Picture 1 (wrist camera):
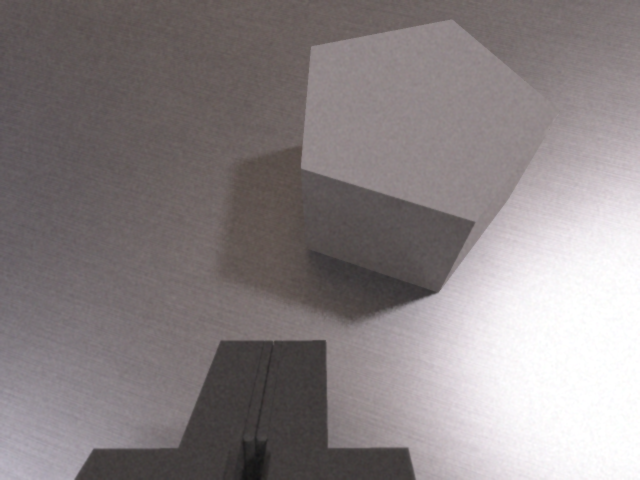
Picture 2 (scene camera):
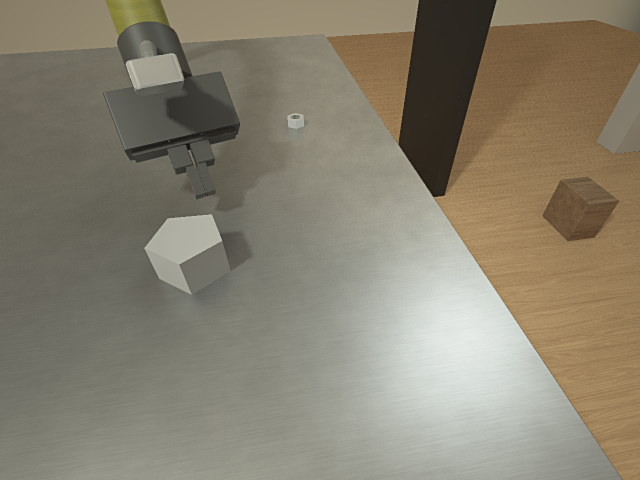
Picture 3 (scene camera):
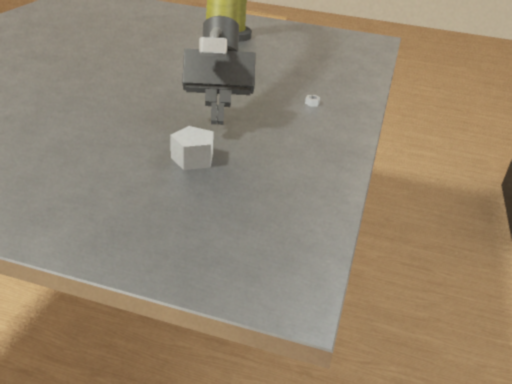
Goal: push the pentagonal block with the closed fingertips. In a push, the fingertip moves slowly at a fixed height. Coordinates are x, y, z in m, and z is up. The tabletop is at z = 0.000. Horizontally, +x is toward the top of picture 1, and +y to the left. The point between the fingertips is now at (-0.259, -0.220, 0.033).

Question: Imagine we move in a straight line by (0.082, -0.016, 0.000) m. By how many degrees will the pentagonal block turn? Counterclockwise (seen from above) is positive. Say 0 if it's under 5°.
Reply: -43
